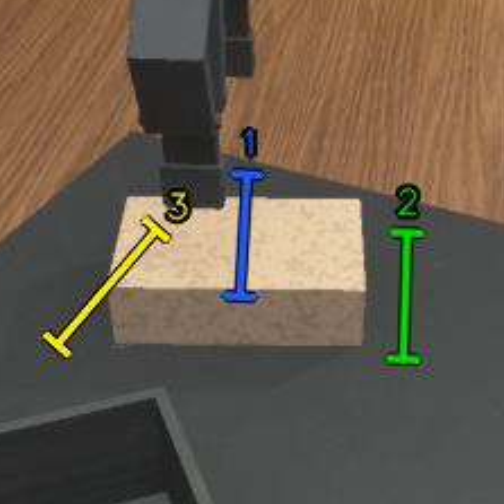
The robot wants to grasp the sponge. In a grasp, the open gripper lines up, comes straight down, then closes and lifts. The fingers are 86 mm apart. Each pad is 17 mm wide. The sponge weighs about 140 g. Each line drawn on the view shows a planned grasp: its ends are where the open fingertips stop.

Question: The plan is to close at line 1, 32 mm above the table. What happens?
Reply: The fingers miss it, and close on air.
